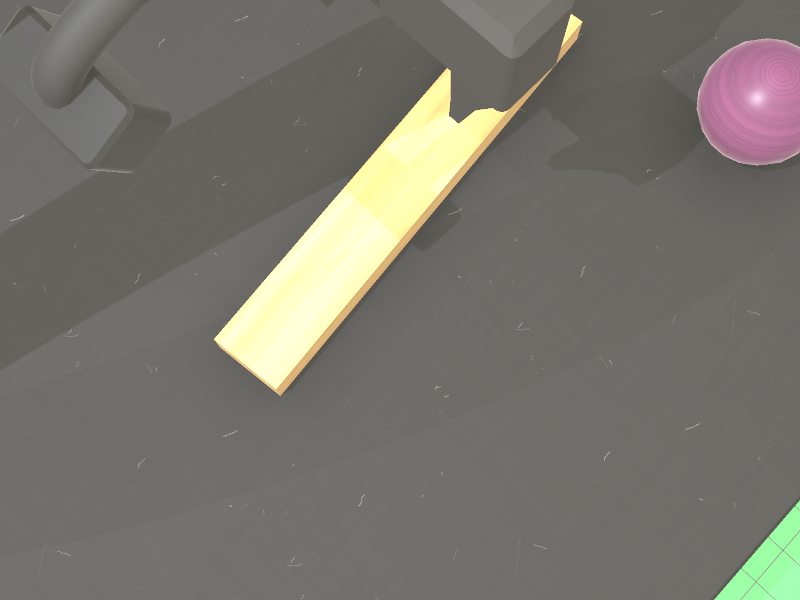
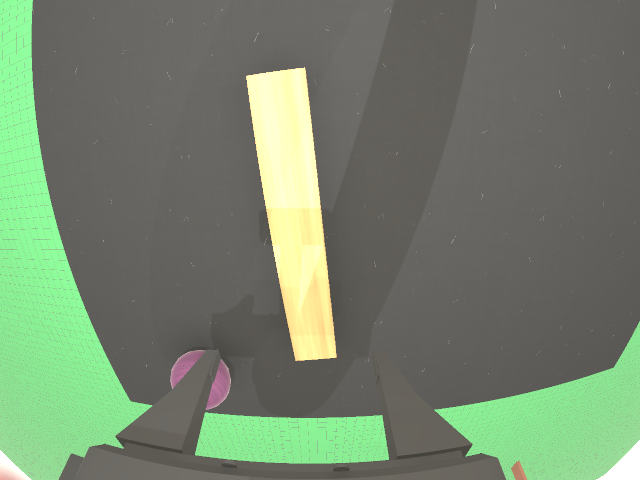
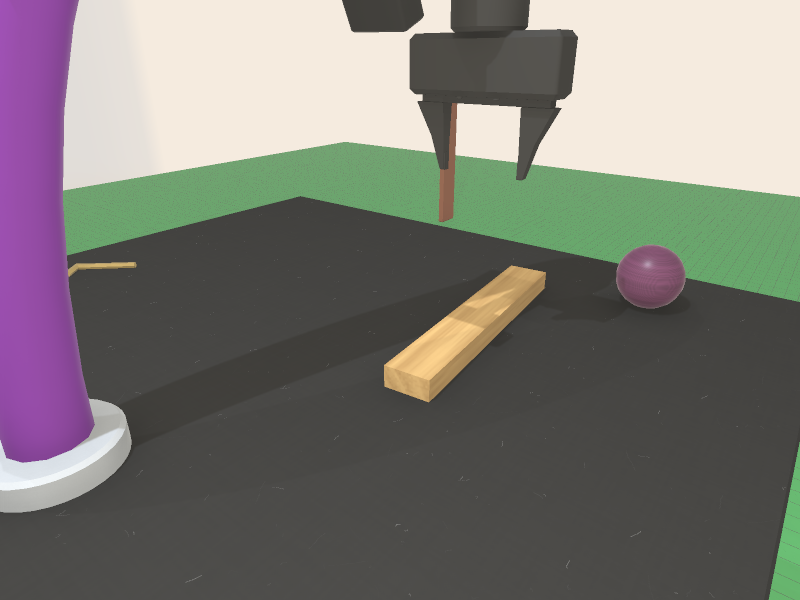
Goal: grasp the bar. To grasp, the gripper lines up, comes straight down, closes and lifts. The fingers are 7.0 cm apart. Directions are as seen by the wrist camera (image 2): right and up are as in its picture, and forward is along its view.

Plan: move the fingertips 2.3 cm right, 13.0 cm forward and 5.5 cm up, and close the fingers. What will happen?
A finger hits the bar on the way in.

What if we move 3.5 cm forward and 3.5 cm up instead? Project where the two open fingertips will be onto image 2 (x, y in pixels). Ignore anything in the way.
(235, 272) and (363, 272)

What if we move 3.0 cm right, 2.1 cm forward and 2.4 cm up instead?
(287, 297) and (423, 295)

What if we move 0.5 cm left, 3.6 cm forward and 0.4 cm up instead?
(229, 326) and (353, 327)

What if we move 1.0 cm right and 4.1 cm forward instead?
(257, 331) and (378, 330)

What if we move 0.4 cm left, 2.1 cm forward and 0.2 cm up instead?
(223, 336) and (357, 337)

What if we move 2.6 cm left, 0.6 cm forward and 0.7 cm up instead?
(174, 332) and (314, 337)

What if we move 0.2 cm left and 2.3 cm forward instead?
(228, 339) and (360, 340)

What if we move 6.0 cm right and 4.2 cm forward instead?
(343, 332) and (457, 326)
